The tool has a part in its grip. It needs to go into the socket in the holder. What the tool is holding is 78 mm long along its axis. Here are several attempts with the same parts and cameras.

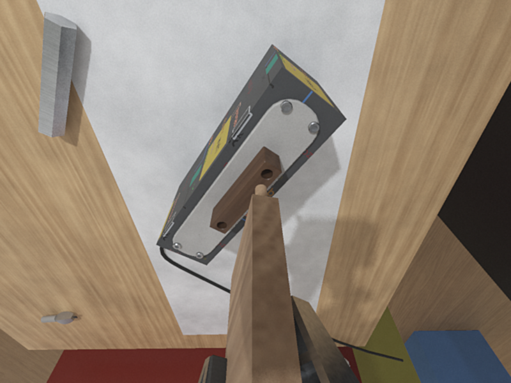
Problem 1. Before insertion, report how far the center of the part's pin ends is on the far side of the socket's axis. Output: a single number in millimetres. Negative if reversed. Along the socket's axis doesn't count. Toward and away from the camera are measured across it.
3.8
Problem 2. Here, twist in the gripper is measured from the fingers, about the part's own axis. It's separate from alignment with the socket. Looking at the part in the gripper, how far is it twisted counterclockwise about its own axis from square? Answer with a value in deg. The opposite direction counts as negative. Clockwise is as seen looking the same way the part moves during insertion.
23.8
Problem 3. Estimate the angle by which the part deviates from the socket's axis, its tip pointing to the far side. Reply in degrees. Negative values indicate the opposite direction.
0.0
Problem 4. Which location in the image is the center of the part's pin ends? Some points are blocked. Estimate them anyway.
(251, 221)
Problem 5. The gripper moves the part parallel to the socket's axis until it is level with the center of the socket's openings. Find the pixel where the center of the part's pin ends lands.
(251, 207)
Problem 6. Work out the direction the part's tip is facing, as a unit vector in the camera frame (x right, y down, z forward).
[0.00, -0.60, 0.80]

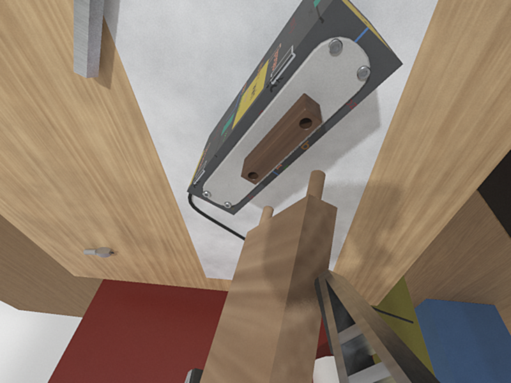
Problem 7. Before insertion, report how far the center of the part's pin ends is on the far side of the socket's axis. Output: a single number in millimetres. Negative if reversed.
-0.7
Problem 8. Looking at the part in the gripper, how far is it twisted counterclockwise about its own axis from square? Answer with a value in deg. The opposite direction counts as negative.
9.9
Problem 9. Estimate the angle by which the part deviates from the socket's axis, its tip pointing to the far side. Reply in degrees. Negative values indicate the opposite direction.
-14.8
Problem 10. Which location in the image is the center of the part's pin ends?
(289, 193)
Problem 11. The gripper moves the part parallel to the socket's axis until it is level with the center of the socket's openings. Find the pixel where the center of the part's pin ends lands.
(290, 151)
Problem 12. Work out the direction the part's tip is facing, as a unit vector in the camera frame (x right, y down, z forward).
[0.28, -0.85, 0.45]

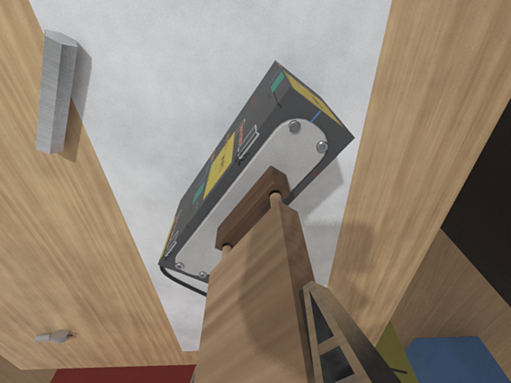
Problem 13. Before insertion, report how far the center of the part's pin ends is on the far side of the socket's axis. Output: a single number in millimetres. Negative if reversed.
0.0
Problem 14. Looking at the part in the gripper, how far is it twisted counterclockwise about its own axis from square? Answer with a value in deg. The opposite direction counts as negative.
0.0
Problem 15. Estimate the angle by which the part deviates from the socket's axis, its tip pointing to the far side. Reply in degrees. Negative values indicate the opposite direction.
0.0
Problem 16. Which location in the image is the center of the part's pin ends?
(249, 224)
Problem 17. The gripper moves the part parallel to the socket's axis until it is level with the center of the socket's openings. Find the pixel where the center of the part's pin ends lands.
(249, 222)
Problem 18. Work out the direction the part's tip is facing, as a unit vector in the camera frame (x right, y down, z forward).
[-0.02, -0.58, 0.82]

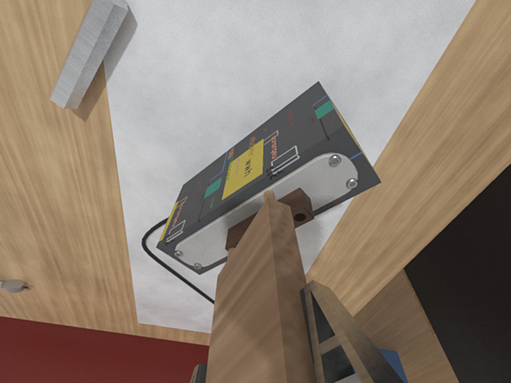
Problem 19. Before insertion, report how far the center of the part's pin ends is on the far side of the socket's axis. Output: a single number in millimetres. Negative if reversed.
-9.7
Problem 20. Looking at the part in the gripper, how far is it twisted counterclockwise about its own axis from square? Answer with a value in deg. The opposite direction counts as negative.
9.6
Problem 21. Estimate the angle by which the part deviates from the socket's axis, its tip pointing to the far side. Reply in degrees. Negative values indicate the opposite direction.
2.9
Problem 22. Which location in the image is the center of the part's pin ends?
(249, 224)
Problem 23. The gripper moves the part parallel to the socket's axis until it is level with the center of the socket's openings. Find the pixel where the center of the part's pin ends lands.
(249, 221)
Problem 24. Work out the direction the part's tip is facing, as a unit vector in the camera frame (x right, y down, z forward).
[-0.02, -0.58, 0.82]

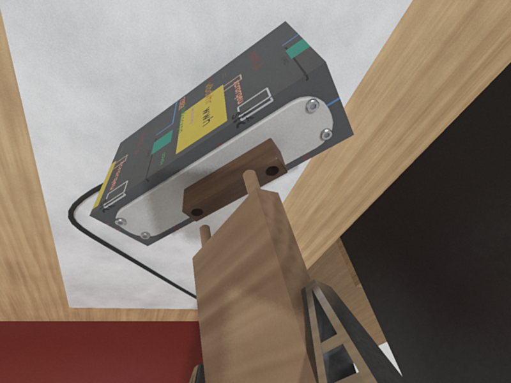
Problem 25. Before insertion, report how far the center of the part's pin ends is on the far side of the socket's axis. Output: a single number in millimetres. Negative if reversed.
1.3
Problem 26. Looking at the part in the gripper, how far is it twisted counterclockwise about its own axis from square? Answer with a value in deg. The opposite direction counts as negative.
5.4
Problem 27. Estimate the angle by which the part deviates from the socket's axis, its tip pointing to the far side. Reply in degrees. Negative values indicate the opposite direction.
-9.2
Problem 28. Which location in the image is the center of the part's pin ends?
(224, 202)
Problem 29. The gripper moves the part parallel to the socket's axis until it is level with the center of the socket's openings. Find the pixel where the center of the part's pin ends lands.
(223, 196)
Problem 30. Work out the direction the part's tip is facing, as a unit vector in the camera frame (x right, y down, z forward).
[-0.24, -0.78, 0.57]

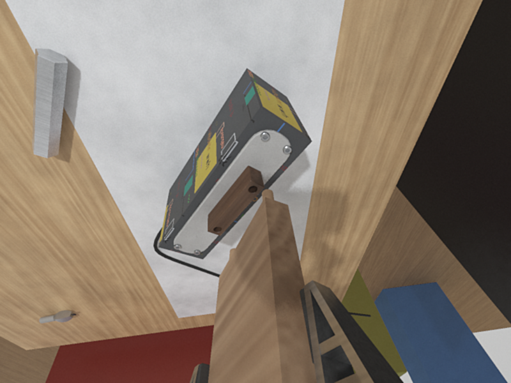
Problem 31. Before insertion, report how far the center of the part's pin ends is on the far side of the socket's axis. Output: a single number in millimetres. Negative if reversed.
-21.3
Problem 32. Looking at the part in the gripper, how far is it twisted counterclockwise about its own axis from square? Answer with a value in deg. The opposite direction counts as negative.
11.7
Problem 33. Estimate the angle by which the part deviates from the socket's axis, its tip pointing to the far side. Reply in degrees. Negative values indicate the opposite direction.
6.6
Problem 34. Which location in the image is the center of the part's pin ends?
(249, 224)
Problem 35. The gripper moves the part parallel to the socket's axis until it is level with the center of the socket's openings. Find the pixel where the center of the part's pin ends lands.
(243, 184)
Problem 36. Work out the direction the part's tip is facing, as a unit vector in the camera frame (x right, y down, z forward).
[-0.02, -0.58, 0.82]

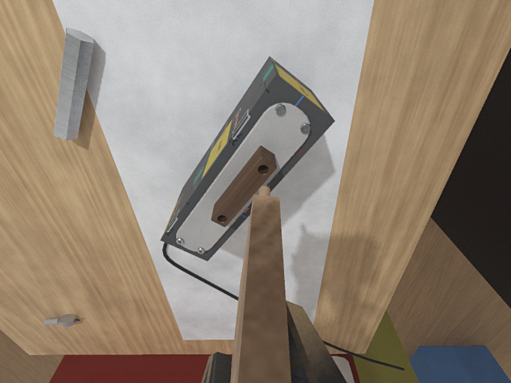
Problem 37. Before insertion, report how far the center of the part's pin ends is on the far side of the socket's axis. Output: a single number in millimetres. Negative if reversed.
1.2
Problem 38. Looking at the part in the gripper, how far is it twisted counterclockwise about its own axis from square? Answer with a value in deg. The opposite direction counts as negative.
28.1
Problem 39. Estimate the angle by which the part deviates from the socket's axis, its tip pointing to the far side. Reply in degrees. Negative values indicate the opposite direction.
0.1
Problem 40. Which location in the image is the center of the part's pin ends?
(258, 224)
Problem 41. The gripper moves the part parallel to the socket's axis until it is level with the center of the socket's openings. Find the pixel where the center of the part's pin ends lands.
(257, 198)
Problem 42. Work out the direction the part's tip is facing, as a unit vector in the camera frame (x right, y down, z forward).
[0.05, -0.56, 0.83]

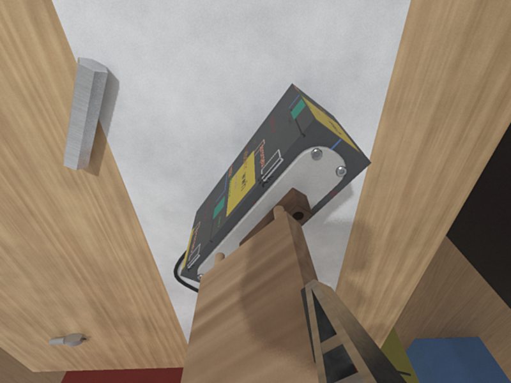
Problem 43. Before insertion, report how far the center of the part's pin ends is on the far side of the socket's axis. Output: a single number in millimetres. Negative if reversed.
-9.3
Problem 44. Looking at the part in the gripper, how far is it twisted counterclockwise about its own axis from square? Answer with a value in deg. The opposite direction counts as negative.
-10.8
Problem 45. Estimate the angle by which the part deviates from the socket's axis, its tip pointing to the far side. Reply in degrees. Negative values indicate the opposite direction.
5.8
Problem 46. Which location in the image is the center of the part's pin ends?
(247, 233)
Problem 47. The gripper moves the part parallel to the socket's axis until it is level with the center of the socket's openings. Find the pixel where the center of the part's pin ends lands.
(247, 229)
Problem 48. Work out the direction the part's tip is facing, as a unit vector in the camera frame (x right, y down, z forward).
[-0.02, -0.49, 0.87]
